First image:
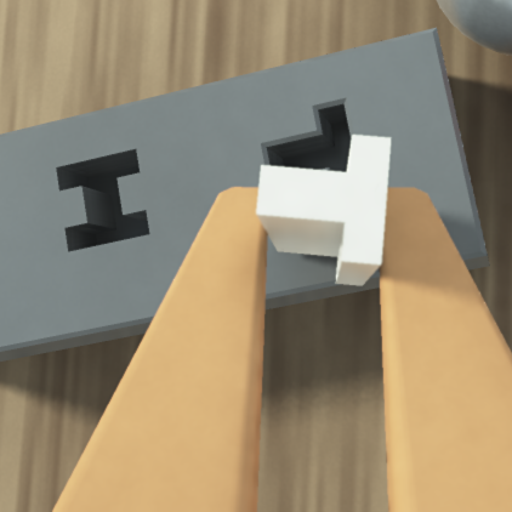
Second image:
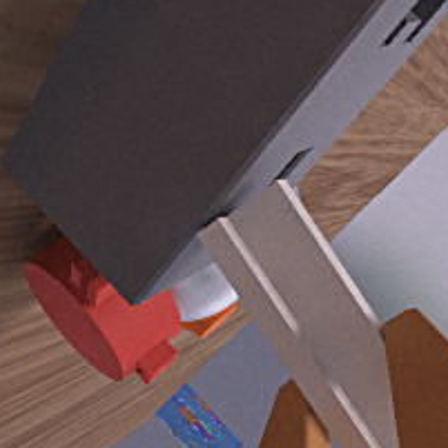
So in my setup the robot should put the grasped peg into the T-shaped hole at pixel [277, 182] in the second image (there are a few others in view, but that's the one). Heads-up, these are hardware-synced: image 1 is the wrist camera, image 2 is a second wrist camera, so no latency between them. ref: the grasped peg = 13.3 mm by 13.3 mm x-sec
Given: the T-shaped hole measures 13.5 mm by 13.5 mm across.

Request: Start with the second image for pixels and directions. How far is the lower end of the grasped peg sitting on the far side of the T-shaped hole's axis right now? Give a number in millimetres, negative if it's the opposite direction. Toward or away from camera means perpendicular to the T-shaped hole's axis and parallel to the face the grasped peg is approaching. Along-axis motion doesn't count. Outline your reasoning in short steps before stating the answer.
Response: The second image: leading end at x=245, y=205, T-shaped hole at x=277, y=182
The first image: leading end at x=322, y=238, T-shaped hole at x=309, y=153
Let g be the gap along the axis, d the offset away from the second image's camera, and s the offset to the right in the second image
s ≈ -6.1 mm
In the second image it looks -0.8 mm out along the axis: 0.98 g + 0.18 d = -0.8
In the first image it looks 8.7 mm across the axis (down is positive): -0.91 d + 0.41 s = 8.7
Solving: g = 1.4 mm, d = -12.3 mm
Answer: -12.3
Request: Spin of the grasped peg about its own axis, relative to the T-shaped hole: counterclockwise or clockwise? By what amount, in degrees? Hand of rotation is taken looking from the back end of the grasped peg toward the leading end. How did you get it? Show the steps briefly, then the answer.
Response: Across its leading end, its midline runs from x=211, y=231 to x=281, y=179
Matched to the T-shaped hole, that would run from x=216, y=229 to x=276, y=181
So it's rolled about 16° clockwise
Answer: Clockwise, 16°
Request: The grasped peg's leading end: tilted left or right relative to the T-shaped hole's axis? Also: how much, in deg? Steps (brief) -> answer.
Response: Leading end at x=245, y=205
30 mm back along its center line: x=356, y=372
If it were straight, that would be at x=383, y=353
The difference has a component of 33.1 px left
At about 6.72 px/mm, that's 33.1 / 6.72 = 4.9 mm
Its back end leans asin(4.9 / 30) = 9° that way, so its leading end points right
Answer: Right, 9°
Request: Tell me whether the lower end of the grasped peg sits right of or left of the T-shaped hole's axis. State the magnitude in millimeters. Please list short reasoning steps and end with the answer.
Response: Leading end at x=245, y=205, T-shaped hole at x=277, y=182
Gap along the axis ≈ 1.5 mm
Pushed straight in, it lands at x=238, y=198
Its miss has a component of 39.3 px left
Scale that way ≈ 6.48 px/mm
Offset = 39.3 / 6.48 = 6.1 mm
Answer: Left, 6.1 mm
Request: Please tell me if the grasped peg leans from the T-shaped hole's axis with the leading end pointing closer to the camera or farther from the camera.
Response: Closer
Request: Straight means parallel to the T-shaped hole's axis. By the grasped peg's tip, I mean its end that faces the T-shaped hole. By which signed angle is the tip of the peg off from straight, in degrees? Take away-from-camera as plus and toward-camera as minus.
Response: -4°
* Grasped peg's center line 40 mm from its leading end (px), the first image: x=322, y=205
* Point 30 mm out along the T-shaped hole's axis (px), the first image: x=265, y=116
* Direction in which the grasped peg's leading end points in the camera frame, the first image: [0.05, 0.15, 0.99]
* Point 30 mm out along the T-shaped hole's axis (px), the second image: x=402, y=316
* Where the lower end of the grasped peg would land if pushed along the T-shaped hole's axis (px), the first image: x=324, y=239
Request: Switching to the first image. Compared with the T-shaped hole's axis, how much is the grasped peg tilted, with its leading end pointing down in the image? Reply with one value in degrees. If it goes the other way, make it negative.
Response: 1
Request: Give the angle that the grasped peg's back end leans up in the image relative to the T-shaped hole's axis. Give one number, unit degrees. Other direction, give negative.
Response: 1
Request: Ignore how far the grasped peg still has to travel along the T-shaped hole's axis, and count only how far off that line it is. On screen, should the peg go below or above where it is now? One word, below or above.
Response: above
